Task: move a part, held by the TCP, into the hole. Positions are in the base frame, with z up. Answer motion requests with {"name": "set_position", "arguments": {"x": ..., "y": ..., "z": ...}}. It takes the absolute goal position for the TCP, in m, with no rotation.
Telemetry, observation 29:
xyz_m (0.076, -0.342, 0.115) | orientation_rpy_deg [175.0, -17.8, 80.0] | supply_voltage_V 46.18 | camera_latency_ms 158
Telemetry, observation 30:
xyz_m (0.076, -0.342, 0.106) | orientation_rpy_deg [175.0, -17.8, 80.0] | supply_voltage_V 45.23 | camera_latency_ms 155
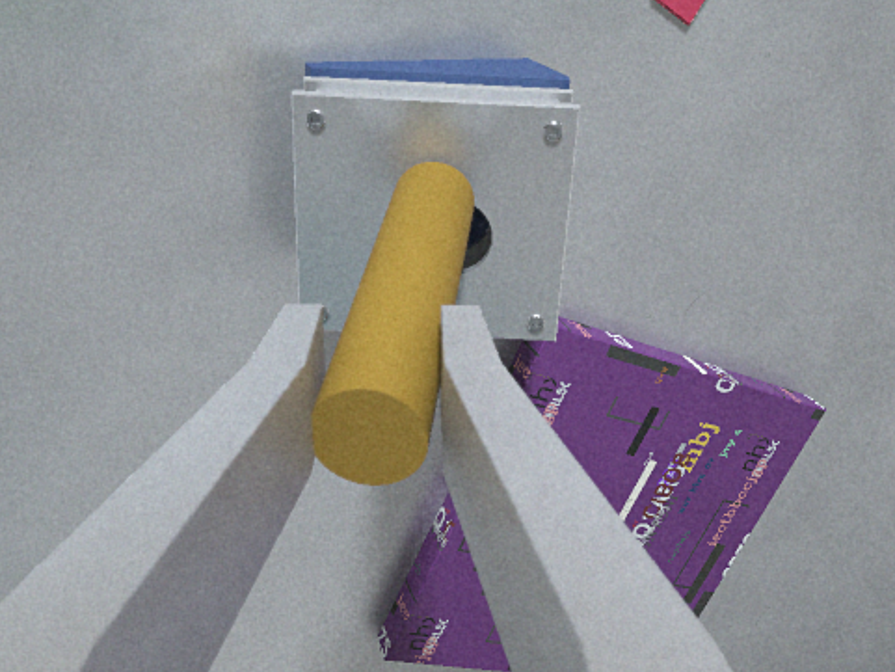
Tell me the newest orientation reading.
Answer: [175.0, -17.8, 80.0]

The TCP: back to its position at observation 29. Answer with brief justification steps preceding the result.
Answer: Now at (0.076, -0.342, 0.106)
Move by (0.000, 0.000, 0.009)
x: 0.076 + 0.000 = 0.076
y: -0.342 + 0.000 = -0.342
z: 0.106 + 0.009 = 0.115
Final answer: {"name": "set_position", "arguments": {"x": 0.076, "y": -0.342, "z": 0.115}}
